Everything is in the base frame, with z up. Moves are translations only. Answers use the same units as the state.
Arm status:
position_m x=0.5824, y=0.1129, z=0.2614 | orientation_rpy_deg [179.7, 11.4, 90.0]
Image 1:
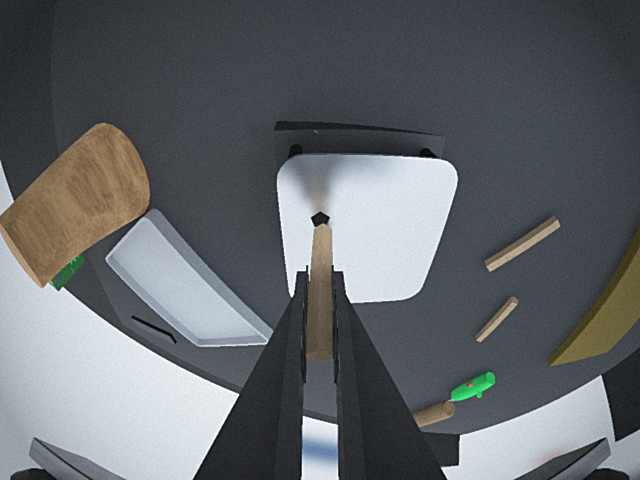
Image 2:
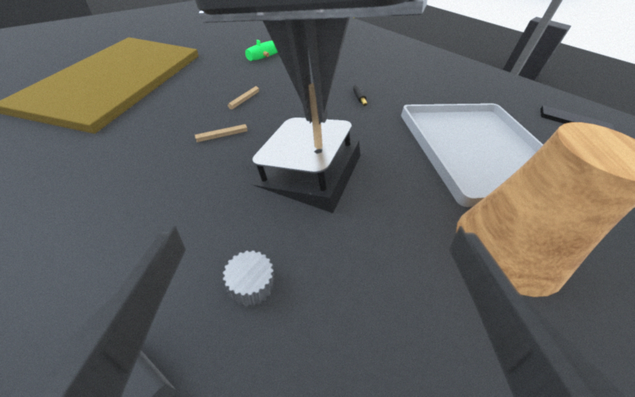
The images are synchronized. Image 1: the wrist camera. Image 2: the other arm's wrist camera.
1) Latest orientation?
[179.7, 11.4, 90.0]
